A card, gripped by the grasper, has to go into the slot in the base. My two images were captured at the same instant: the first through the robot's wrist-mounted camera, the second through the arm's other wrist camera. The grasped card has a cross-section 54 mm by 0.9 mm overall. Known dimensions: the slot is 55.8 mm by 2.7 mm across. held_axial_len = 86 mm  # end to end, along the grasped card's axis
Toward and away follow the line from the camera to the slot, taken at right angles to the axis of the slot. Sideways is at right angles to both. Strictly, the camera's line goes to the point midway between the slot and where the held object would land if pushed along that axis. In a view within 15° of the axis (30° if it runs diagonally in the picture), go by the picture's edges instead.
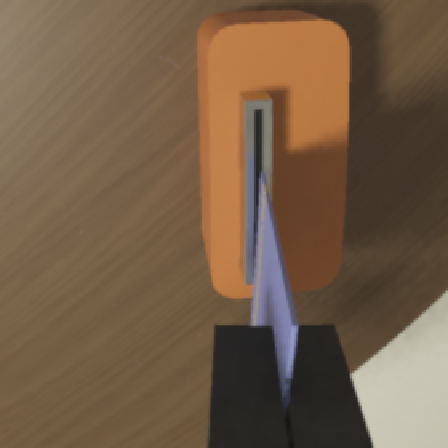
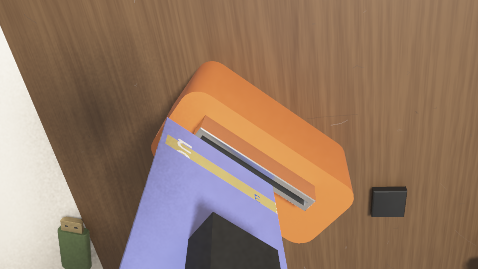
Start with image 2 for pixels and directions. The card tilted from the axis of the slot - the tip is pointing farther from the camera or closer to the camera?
Farther
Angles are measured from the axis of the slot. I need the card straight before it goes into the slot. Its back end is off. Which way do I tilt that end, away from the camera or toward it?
Away from the camera.
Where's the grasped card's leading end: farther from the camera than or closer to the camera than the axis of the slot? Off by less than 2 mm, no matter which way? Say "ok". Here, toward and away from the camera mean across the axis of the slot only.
Closer
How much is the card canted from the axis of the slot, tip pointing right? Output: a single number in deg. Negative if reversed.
-7.1
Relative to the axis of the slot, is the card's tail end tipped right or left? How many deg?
Right, 7.1°
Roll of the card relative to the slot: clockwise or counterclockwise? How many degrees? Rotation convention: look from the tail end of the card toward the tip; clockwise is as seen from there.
Clockwise, 3.1°
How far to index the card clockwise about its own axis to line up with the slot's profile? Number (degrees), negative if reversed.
-3.1
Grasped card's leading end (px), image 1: (257, 254)
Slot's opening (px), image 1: (258, 198)
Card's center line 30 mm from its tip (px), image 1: (262, 302)
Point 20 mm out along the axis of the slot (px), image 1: (272, 227)
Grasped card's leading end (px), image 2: (221, 153)
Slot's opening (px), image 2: (255, 171)
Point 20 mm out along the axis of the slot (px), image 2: (251, 201)
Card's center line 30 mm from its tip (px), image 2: (220, 195)
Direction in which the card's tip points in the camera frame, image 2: [-0.03, -0.45, 0.89]
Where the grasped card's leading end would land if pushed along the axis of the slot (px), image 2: (222, 149)
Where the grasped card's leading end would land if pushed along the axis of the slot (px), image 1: (255, 249)
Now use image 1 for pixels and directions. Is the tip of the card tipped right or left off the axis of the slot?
Right
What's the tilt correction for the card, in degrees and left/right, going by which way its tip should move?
5.2° left
